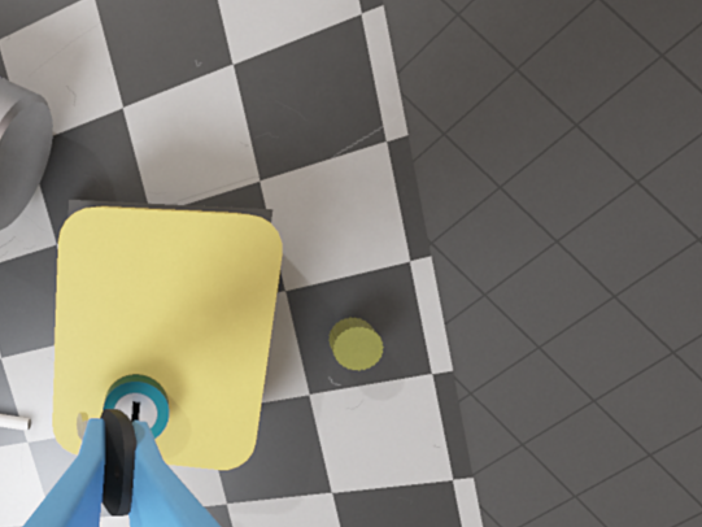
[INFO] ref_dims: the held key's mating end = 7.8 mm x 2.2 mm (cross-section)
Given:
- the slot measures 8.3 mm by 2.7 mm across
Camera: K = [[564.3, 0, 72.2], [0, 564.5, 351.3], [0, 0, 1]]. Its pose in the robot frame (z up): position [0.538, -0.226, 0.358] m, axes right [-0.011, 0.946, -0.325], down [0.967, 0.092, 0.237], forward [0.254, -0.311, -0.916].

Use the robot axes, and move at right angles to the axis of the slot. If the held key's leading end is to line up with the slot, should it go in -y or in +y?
+y
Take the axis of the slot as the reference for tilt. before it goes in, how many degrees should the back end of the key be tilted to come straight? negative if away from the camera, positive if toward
-11°
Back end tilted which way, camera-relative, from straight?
Toward the camera.
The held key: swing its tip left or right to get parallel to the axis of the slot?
Right
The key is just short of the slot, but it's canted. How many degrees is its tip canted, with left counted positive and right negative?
+18°
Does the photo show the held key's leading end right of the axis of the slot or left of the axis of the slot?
Left
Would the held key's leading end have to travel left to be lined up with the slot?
No
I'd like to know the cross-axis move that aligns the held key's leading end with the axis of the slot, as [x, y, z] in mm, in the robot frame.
[-2.6, 17.6, -3.4]
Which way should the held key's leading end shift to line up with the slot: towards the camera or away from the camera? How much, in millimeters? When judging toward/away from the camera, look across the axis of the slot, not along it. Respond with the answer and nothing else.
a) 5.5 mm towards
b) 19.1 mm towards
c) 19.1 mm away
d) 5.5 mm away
a
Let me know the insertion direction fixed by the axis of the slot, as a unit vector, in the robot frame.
[-0.01, -0.19, -0.98]
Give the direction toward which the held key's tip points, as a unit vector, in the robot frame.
[0.12, -0.51, -0.85]
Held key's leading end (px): (79, 421)
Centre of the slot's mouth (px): (135, 413)
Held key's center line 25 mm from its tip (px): (99, 443)
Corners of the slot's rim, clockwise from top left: (132, 401), (140, 401), (138, 425), (130, 424)
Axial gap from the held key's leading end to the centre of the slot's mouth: 3.6 mm
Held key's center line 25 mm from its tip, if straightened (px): (68, 454)
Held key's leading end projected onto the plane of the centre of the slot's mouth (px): (81, 417)
